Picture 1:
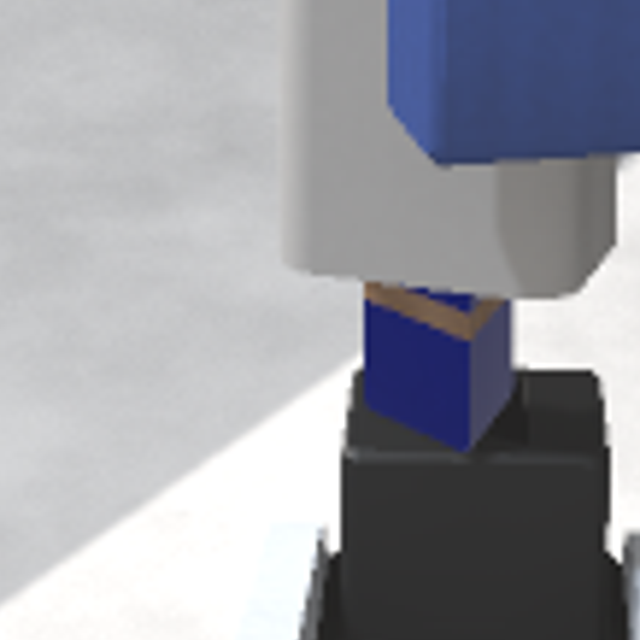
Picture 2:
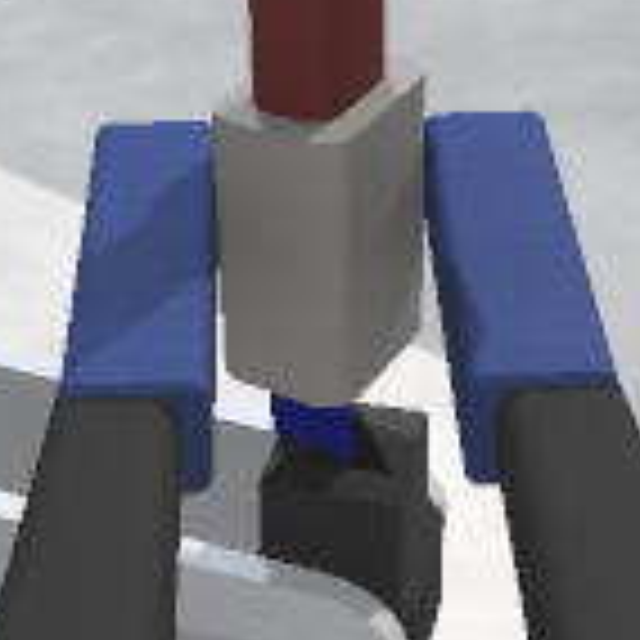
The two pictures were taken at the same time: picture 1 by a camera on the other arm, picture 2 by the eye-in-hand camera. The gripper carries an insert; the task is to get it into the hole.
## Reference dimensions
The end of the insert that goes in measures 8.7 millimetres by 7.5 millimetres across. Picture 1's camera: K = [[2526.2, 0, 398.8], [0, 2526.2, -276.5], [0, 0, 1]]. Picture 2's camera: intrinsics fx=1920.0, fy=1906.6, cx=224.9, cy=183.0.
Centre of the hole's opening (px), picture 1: [476, 408]
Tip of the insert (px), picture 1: [448, 420]
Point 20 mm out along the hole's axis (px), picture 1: [480, 65]
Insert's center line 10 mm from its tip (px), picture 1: [450, 247]
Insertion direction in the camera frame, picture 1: [-0.01, 0.99, 0.13]
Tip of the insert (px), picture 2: [326, 432]
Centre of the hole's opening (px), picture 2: [345, 447]
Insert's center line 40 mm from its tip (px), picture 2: [319, 44]
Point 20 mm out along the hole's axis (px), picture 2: [343, 263]
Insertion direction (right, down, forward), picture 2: [0.04, 0.87, 0.50]
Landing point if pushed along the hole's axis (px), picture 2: [326, 433]
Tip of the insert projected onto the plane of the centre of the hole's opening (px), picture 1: [448, 422]
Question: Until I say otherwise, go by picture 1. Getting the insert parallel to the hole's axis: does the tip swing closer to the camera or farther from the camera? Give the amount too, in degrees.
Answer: 0.0°
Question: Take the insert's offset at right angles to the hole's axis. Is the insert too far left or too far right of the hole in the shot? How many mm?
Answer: Left, 1.6 mm
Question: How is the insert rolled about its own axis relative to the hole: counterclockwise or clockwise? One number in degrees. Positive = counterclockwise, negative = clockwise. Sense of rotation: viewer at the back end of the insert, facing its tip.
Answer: -16.6
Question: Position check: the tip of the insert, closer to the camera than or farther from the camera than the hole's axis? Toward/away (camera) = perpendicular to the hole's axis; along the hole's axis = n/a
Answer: Closer
